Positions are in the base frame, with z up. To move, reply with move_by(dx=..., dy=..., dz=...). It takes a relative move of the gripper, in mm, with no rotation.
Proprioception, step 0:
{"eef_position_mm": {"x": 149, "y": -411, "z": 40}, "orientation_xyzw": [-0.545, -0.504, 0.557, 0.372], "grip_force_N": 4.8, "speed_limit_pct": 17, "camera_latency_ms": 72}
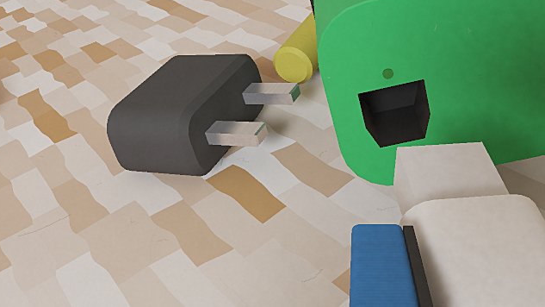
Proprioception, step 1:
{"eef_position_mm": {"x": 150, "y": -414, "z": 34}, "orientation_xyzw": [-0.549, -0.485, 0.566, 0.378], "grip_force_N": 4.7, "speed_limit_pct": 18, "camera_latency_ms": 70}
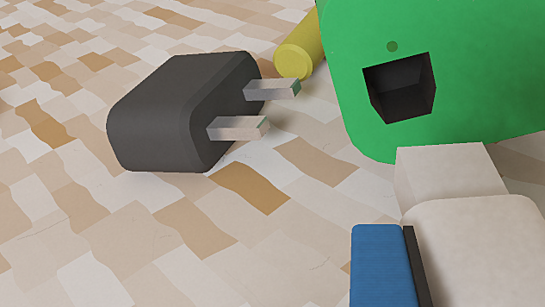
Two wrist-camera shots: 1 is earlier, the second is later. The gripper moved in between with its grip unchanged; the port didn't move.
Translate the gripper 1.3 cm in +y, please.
move_by(dx=0, dy=13, dz=0)
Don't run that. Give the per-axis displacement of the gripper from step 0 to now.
{"x": 1, "y": -3, "z": -6}
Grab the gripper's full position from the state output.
{"x": 150, "y": -414, "z": 34}
